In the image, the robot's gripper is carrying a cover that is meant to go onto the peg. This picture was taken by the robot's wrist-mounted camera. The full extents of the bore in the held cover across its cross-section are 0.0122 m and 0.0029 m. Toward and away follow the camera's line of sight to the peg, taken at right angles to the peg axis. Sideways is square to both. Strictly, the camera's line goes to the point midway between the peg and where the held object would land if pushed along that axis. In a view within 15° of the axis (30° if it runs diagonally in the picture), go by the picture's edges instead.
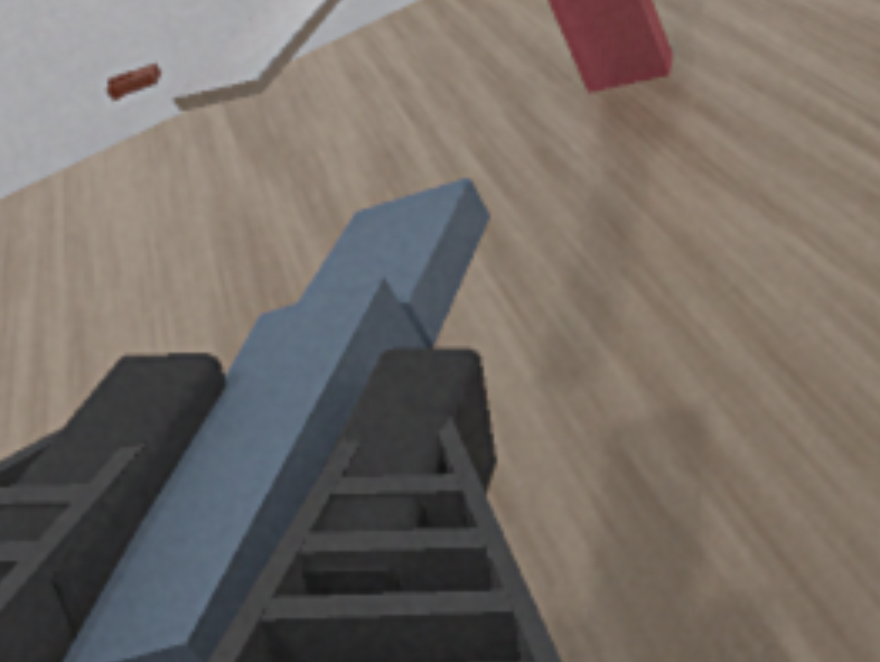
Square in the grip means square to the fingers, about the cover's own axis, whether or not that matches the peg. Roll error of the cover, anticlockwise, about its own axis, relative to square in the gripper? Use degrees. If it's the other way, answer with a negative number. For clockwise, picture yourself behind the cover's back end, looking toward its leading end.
18.2
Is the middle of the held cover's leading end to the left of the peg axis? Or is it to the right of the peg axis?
Right
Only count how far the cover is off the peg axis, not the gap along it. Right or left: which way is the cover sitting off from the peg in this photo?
right
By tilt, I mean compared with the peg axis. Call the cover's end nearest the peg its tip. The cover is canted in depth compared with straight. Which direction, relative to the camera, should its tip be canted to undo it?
Toward the camera
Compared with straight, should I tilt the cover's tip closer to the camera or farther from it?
Closer to the camera.
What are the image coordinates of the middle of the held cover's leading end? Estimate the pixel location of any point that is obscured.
(423, 213)
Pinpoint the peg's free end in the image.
(217, 95)
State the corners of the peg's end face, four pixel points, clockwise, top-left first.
(171, 98), (255, 79), (264, 92), (180, 112)
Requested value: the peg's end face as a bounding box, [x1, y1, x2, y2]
[171, 79, 264, 112]
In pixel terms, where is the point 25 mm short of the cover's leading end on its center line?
(349, 350)
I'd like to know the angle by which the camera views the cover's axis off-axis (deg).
37.6°
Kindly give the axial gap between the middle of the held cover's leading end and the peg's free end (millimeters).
3.2 mm
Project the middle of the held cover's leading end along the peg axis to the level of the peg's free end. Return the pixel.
(432, 197)
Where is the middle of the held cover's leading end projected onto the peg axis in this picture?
(204, 110)
